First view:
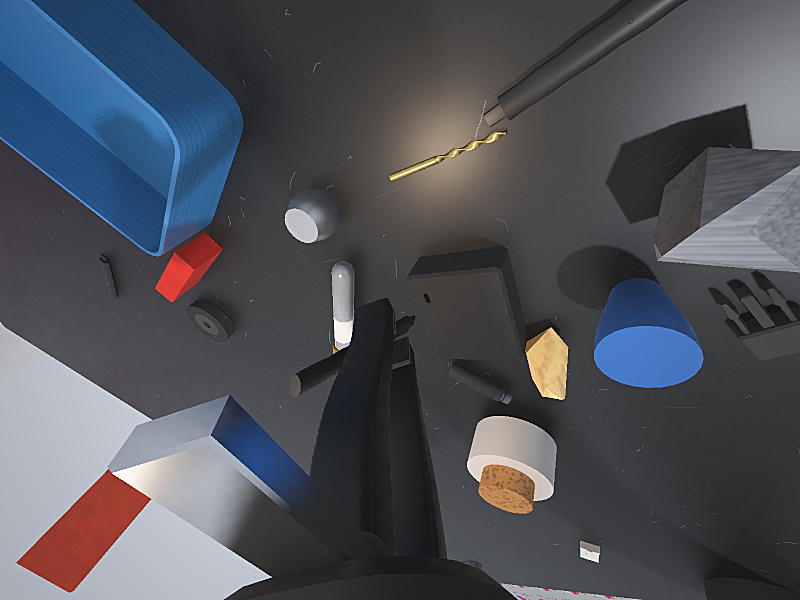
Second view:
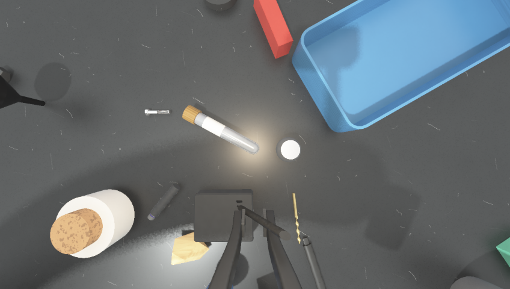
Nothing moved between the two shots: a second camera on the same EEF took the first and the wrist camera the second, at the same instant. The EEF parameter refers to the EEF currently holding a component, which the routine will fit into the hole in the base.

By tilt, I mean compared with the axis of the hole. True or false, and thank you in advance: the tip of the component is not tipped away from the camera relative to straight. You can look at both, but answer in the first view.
False
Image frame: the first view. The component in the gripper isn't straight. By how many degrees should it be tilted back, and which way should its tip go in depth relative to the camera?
18°, tip toward the camera
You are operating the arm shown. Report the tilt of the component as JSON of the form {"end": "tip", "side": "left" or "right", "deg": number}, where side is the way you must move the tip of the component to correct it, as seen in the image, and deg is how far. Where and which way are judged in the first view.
{"end": "tip", "side": "left", "deg": 19}
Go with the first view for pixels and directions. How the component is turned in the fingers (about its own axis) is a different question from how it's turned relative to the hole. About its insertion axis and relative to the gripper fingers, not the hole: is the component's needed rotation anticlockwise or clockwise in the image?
anticlockwise
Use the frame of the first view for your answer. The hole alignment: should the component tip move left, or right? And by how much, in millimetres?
1 mm right
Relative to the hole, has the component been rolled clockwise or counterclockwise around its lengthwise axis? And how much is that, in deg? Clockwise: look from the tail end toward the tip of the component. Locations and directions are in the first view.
Unclear from this view: probably between 53 degrees clockwise and 22 degrees clockwise. A closer look or another angle would help.
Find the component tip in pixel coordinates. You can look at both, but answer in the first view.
[413, 320]
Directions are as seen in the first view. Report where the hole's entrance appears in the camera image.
[426, 298]
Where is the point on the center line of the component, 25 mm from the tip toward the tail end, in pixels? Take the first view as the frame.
[382, 337]
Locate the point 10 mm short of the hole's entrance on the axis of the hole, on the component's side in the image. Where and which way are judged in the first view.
[420, 311]
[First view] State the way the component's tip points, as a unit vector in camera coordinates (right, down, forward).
[0.54, -0.24, 0.81]
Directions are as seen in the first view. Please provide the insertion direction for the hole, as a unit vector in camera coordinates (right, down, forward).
[0.37, -0.63, 0.68]
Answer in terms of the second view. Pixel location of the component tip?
[239, 206]
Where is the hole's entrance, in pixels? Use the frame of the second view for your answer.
[239, 201]
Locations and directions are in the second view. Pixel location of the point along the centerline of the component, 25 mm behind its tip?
[250, 214]
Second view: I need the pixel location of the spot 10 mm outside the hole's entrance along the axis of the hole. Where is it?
[238, 204]
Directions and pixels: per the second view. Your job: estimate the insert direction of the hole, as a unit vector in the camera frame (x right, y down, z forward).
[0.01, 0.05, 1.00]
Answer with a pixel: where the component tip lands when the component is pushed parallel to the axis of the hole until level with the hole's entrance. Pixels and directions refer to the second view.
[240, 201]
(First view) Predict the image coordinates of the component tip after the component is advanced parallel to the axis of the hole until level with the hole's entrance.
[425, 296]
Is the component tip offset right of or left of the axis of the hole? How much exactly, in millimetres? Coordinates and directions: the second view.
1 mm right
